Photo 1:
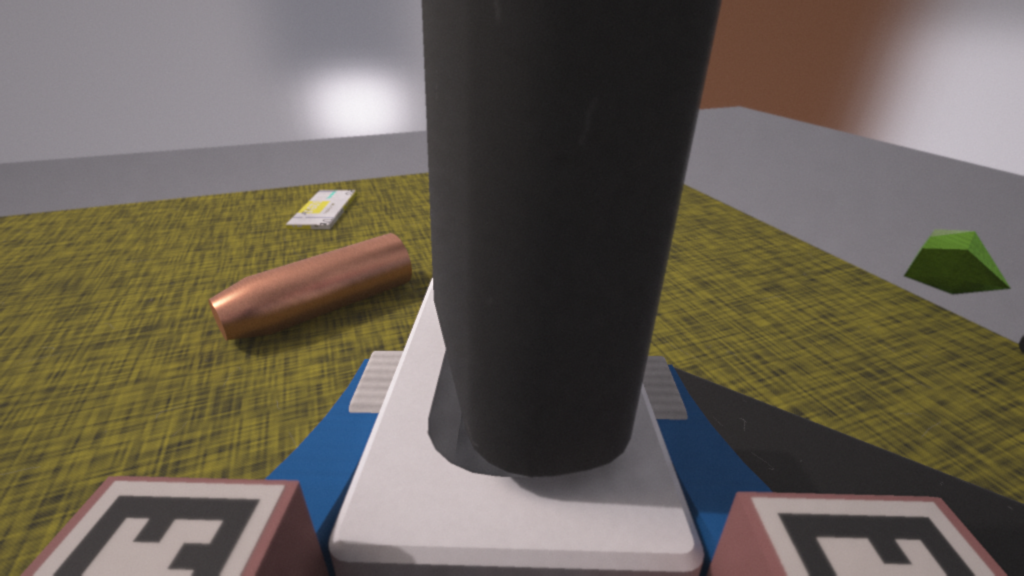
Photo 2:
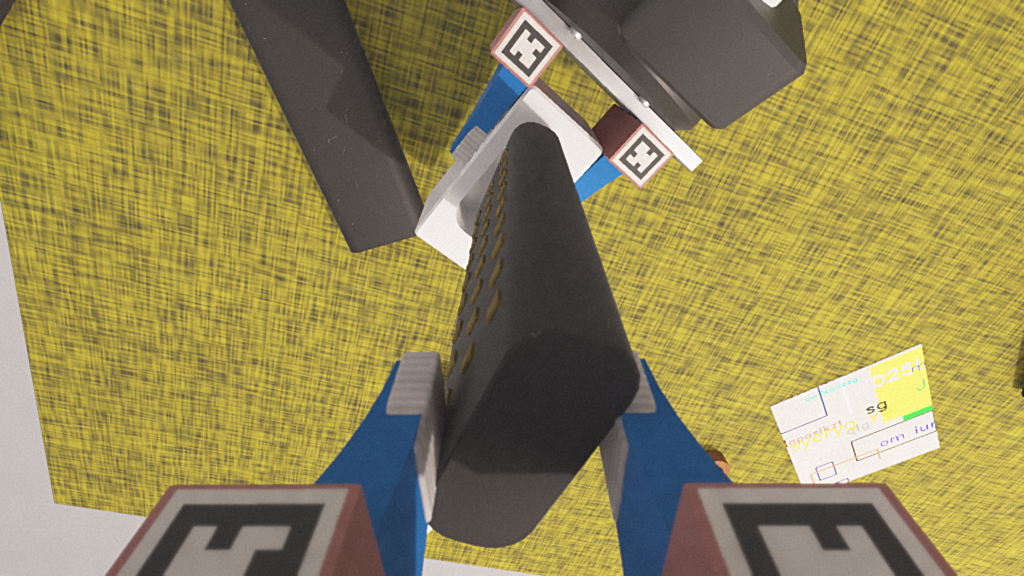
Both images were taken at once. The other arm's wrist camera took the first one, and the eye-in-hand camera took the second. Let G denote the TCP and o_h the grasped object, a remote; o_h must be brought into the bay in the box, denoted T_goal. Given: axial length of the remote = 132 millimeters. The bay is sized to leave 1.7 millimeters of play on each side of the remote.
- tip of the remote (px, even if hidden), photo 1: (513, 349)
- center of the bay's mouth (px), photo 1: (517, 350)
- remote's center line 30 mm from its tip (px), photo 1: (524, 135)
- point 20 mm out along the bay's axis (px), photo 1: (519, 229)
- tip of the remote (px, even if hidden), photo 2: (517, 184)
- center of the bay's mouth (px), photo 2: (507, 189)
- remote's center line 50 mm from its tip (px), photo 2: (517, 237)
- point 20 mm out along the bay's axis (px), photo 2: (507, 209)
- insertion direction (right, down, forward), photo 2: [0.00, -0.54, 0.84]
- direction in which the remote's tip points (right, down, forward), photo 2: [0.02, -0.51, 0.86]
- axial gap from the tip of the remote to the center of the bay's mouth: 3 mm
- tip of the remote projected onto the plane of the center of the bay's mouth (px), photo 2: (516, 181)
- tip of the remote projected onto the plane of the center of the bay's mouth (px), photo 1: (513, 368)
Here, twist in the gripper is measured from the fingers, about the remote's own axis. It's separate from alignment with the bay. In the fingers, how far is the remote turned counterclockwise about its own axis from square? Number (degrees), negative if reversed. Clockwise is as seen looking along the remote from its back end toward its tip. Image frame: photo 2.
-25
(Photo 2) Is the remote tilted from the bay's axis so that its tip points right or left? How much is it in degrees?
right, 1°
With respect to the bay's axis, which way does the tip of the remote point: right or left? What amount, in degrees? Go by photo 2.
right, 1°
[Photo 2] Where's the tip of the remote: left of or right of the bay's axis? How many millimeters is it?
right, 4 mm
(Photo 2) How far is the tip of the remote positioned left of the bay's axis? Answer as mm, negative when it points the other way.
-4
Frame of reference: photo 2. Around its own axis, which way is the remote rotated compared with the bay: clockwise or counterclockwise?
counterclockwise
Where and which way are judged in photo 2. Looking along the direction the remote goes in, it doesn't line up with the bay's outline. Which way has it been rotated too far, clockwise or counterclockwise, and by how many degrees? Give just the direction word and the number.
counterclockwise 16
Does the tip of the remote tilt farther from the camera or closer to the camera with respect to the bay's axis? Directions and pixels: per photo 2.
farther
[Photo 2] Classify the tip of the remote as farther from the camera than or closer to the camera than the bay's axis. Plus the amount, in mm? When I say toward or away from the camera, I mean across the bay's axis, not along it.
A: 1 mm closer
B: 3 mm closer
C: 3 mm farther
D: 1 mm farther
B
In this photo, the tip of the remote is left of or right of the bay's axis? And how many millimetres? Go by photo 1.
left, 1 mm
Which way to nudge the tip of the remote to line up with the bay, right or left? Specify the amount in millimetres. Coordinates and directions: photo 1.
right, 1 mm
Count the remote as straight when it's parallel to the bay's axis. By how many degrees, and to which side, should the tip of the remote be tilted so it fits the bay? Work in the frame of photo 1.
2° to the right
